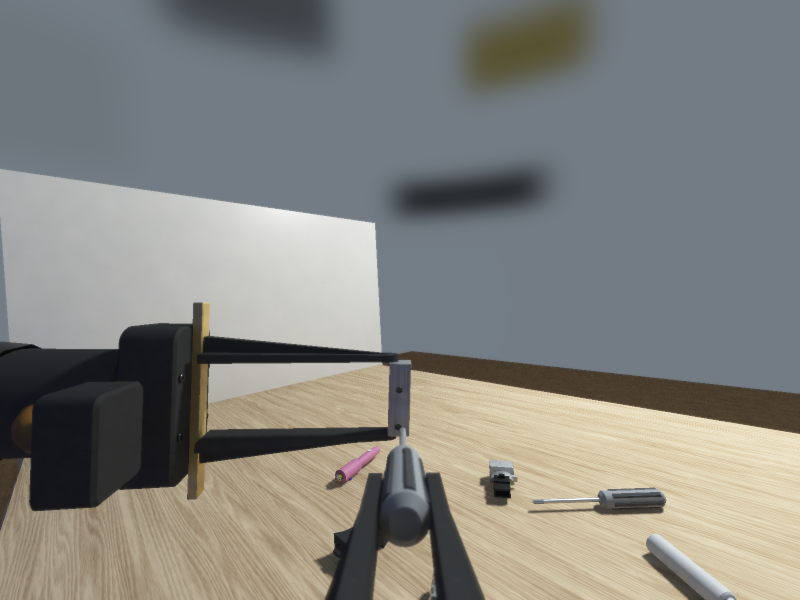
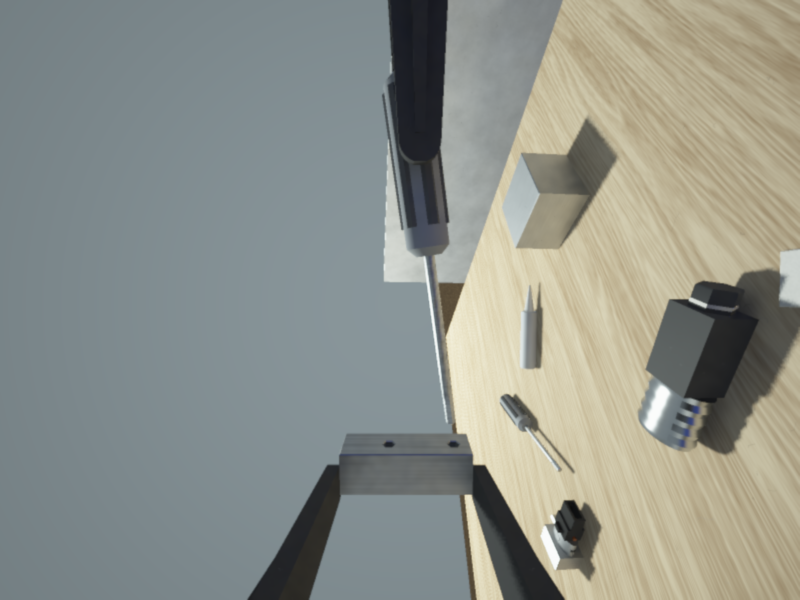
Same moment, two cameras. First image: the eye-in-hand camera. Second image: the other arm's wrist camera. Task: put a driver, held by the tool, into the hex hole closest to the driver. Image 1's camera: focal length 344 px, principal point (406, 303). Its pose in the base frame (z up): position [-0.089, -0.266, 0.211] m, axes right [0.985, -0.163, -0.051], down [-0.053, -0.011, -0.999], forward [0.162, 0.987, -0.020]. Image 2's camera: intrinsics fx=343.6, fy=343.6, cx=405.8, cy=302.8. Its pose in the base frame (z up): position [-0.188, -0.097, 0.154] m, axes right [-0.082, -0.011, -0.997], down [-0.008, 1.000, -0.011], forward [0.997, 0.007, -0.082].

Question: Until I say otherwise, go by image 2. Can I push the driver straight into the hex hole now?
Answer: No. Swing the driver's rear end 8.1° right, pivoting on its tip. Twist it 17.7° counterclockwise, as seen from its rear end. Shift the driver 1.1 mm right and 2.9 mm closer to the camera. Then slide it straight in.
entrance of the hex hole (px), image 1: (398, 427)
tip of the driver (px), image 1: (402, 430)
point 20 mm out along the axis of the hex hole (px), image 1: (397, 439)
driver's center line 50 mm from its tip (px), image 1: (403, 452)
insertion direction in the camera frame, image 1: [-0.01, 0.00, 1.00]
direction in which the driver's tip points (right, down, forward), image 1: [-0.02, 0.15, 0.99]
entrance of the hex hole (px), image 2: (453, 443)
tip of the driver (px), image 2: (451, 422)
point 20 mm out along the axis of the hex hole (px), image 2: (454, 393)
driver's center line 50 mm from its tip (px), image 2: (434, 292)
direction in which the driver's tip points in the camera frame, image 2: [0.14, 0.98, 0.16]
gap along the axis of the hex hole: 7.0 mm
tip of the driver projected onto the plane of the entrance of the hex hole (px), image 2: (450, 439)
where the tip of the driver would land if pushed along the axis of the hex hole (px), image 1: (402, 426)
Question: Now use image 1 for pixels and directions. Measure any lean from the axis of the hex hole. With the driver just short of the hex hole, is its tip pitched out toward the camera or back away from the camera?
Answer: Back away from the camera
